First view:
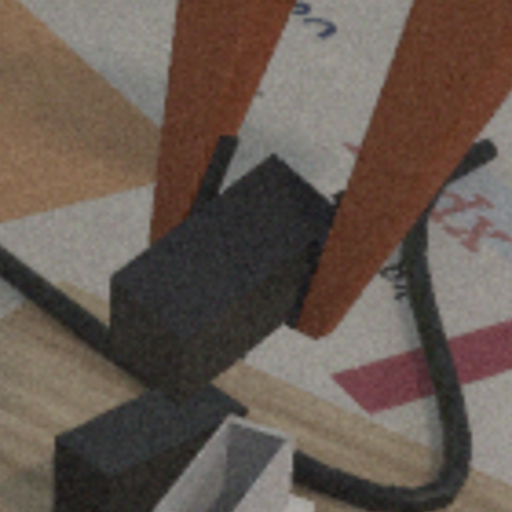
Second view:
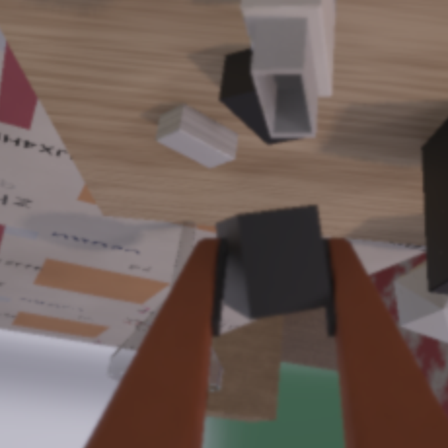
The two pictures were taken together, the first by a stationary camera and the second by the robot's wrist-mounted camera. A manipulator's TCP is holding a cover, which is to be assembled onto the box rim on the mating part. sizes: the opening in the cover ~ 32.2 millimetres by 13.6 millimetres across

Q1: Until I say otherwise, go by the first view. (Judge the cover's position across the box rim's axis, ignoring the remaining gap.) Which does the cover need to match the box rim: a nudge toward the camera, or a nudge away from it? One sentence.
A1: It needs a nudge toward the camera.
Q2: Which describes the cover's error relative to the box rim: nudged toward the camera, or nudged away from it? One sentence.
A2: It's nudged away from the camera.
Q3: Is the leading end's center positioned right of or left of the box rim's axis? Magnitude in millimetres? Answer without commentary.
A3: 2.3 mm left
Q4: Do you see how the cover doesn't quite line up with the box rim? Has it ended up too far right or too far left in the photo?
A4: It's ended up too far left.
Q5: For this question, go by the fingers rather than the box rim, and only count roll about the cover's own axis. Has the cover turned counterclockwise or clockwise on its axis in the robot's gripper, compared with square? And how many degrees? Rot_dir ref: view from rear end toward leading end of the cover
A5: 13° clockwise
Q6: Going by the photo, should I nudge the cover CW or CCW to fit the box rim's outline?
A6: Nudge it 21° CCW.
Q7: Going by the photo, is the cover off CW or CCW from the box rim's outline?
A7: It's off 21° CW.
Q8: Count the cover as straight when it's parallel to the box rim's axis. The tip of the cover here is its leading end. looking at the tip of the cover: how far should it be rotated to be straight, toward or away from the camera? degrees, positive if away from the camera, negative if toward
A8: -23°
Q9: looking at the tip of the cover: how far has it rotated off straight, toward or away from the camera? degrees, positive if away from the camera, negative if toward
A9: +23°
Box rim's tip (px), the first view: (225, 473)
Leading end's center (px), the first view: (223, 313)
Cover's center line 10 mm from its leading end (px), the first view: (226, 279)
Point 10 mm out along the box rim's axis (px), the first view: (228, 424)
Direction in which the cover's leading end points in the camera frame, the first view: [-0.04, 0.55, 0.83]
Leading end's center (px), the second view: (260, 214)
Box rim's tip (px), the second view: (285, 106)
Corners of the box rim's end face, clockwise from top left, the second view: (250, 70), (303, 68), (315, 137), (271, 137)
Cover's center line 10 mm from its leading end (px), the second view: (266, 260)
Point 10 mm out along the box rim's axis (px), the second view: (282, 141)
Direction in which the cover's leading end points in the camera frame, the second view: [-0.13, -0.98, 0.17]
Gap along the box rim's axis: 29.3 mm
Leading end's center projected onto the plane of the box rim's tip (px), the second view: (271, 102)
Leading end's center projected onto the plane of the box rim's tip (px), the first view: (212, 461)
